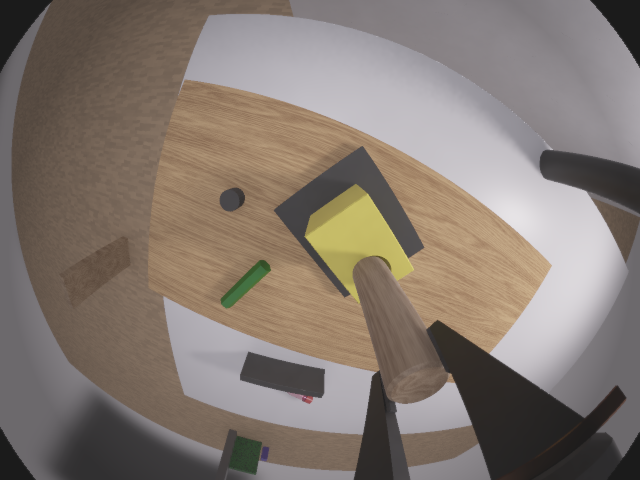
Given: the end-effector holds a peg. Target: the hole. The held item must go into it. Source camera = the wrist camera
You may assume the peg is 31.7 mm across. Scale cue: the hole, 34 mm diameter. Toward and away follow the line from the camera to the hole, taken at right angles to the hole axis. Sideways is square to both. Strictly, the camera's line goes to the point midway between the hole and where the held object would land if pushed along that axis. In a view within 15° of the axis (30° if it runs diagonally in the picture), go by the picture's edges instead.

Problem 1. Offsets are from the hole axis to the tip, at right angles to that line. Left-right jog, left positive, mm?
-3 mm
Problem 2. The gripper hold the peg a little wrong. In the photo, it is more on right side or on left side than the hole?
Left side
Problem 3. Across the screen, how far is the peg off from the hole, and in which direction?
3 mm to the left
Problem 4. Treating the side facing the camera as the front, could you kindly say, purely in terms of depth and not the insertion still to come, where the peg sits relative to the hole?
In front of it
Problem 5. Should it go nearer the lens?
No
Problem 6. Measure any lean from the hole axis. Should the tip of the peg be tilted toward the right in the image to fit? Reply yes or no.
yes
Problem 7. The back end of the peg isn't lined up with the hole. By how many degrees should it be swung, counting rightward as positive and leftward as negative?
-3°
